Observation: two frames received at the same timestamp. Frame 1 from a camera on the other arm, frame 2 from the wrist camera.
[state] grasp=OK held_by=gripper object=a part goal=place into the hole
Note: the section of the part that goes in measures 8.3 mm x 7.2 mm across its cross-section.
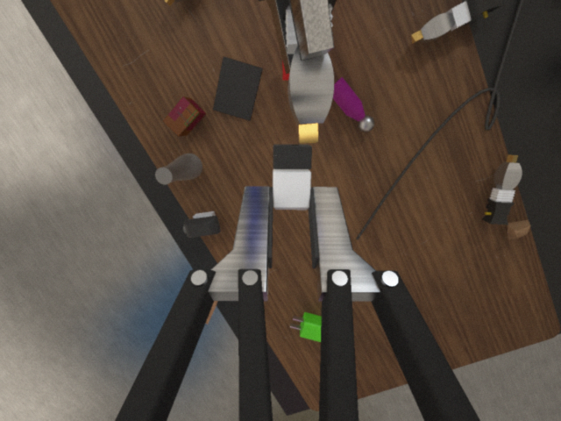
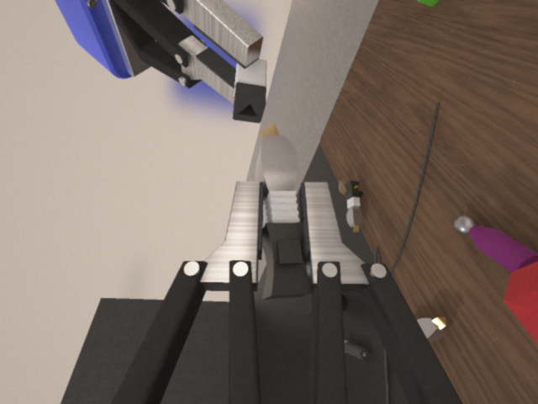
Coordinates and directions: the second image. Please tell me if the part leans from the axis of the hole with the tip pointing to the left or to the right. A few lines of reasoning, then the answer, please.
Tip at (271, 128)
50 mm back along its center line: (281, 233)
If it were straight, that would be at (270, 235)
The difference has a component of 10.5 px to the right
At about 2.55 px/mm, that's 10.5 / 2.55 = 4.1 mm
Its rear end leans asin(4.1 / 50) = 5° that way, so its tip points to the left
So: Left
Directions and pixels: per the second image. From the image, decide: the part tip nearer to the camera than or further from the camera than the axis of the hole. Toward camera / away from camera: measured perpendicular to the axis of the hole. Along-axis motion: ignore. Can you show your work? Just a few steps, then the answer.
The second image: tip at (271, 128), hole at (248, 111)
The first image: tip at (310, 142), hole at (291, 144)
Let g be the gap along the axis, d the offset away from the second image's camera, and s the offset to the right in the second image
s ≈ 10.2 mm
In the second image it looks 6.4 mm out along the axis: 0.78 g + 0.63 d - 0.04 s = 6.4
In the first image it looks 7.9 mm across the axis (right is positive): 0.98 d - 0.2 s = 7.9
Solving: g = 0.5 mm, d = 10.1 mm
So: Further
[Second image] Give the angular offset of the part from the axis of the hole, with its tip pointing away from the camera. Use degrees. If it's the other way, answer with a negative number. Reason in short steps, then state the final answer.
Tip at (271, 128)
50 mm back along its center line: (281, 233)
If it were straight, that would be at (270, 235)
The difference has a component of 1.4 px nearer to the camera
At about 0.63 px/mm, that's 1.4 / 0.63 = 2.2 mm
Its rear end leans asin(2.2 / 50) = 3° that way, so its tip points further from the camera
So: 3
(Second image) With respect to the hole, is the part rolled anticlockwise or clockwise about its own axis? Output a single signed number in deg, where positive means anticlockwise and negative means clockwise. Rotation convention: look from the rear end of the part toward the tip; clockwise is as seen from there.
1
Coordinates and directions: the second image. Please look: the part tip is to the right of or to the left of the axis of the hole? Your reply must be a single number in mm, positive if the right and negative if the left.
10.2
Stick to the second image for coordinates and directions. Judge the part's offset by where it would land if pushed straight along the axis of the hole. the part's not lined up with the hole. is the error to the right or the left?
to the right
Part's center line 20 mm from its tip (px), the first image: (309, 91)
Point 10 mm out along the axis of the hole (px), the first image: (292, 117)
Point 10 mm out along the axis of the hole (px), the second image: (247, 131)
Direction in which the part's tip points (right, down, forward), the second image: [-0.07, -0.92, 0.39]
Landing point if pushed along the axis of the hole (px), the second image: (271, 127)
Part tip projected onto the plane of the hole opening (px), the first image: (310, 143)
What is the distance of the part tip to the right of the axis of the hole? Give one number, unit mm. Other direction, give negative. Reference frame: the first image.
7.5
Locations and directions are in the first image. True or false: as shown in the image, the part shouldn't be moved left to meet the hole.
False
